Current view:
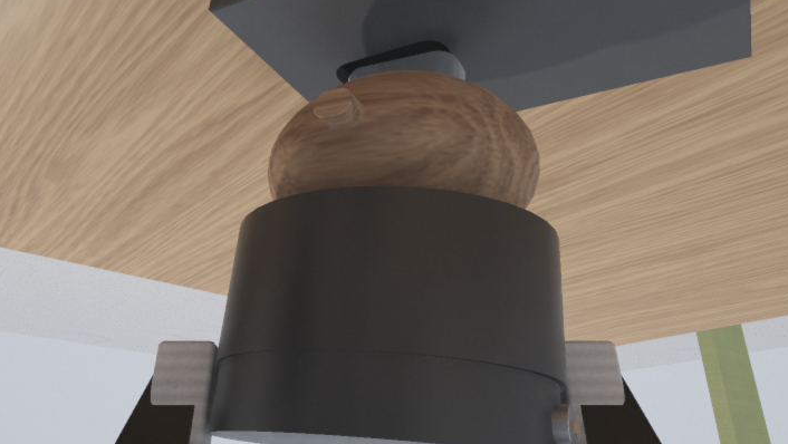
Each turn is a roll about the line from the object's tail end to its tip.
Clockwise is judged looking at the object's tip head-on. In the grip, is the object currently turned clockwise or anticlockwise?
clockwise
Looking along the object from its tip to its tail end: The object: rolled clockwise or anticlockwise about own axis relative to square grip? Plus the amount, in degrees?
clockwise, 26.9°
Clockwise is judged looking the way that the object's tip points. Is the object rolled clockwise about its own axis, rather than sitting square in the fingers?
no
